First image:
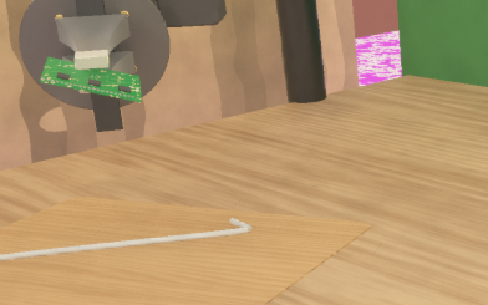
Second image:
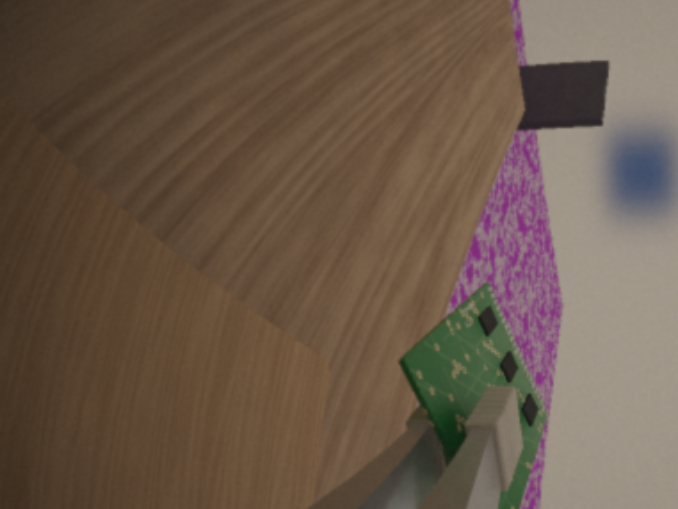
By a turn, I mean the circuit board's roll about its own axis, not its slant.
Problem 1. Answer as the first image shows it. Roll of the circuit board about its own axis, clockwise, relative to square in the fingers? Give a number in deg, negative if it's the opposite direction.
19.0

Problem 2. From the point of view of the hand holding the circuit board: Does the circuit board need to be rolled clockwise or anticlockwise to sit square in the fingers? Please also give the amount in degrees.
19.0 deg clockwise

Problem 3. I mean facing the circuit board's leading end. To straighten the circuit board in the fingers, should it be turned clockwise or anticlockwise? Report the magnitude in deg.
19.0 deg anticlockwise

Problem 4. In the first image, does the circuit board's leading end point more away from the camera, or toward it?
Toward
